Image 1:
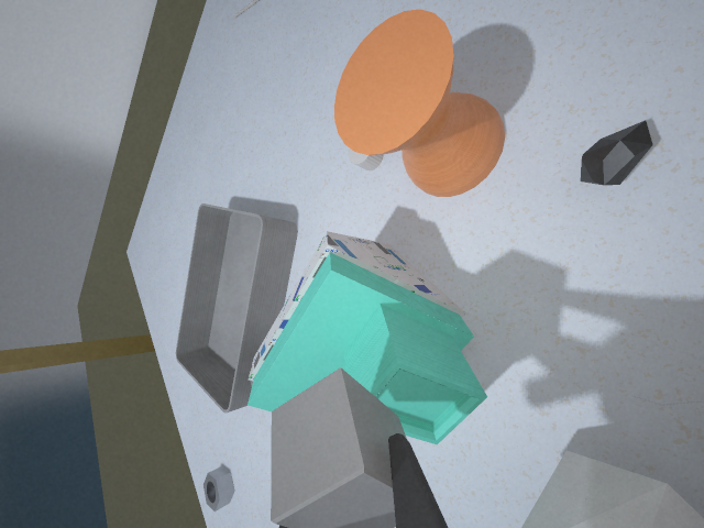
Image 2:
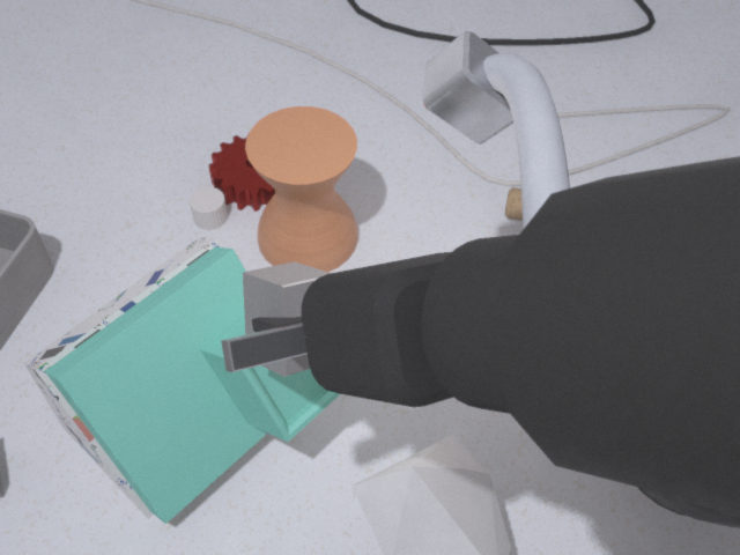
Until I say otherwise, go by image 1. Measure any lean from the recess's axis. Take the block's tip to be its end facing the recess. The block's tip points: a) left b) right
a

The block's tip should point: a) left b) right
b

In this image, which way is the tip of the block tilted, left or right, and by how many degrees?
Left, 6 degrees

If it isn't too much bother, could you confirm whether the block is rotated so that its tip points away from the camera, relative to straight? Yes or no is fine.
No

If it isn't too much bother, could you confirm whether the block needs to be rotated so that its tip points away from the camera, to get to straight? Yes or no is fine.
Yes

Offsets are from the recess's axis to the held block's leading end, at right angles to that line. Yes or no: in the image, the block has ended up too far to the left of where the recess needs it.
Yes

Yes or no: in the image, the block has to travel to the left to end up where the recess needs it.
No

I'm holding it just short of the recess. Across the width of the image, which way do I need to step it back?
To the right.

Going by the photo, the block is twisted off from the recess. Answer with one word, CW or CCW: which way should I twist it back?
CCW

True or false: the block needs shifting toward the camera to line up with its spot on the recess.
False

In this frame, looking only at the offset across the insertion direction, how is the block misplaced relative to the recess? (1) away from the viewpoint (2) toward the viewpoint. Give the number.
2

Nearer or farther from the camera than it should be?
nearer
